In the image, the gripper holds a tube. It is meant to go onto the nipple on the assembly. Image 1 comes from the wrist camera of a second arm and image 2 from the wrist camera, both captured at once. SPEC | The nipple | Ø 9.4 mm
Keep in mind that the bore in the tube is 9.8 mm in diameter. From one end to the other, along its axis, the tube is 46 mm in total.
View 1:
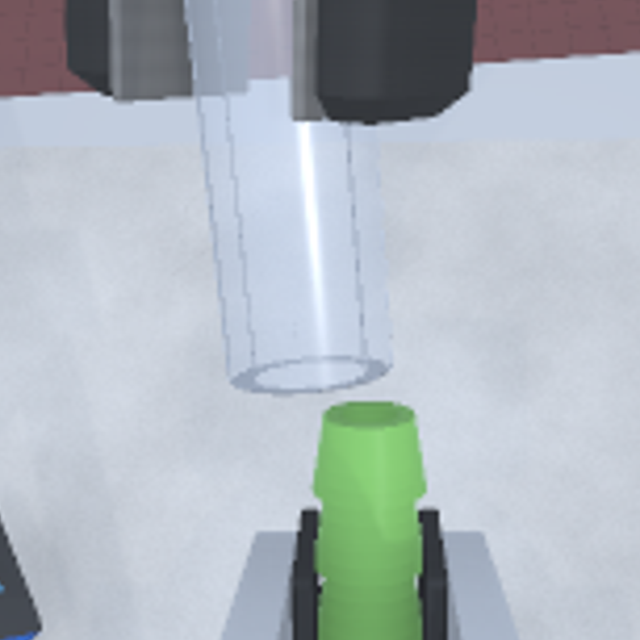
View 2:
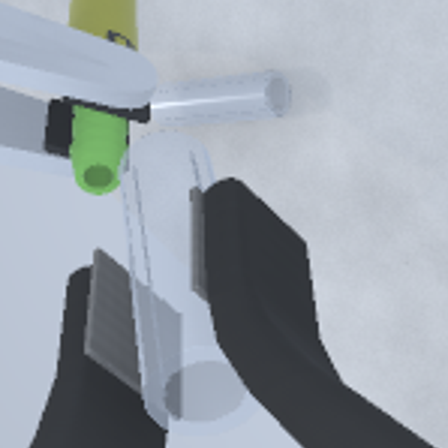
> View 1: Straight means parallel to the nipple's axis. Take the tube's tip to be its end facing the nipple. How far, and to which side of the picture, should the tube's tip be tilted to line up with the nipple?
4.1° to the left

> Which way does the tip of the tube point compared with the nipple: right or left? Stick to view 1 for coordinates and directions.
Right

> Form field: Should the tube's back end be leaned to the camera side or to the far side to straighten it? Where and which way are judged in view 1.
The back end should be leaned 2.6° to the camera side.

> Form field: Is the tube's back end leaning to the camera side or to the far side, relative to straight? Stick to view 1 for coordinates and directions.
The back end leans 2.6° to the far side.

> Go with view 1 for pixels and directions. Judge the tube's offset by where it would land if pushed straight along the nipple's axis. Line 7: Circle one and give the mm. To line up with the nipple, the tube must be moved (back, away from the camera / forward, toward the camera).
Forward, toward the camera, 9.3 mm

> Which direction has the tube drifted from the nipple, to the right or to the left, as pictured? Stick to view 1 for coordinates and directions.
It has drifted to the left.

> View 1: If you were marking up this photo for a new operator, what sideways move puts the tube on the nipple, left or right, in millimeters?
Right, 4.8 mm
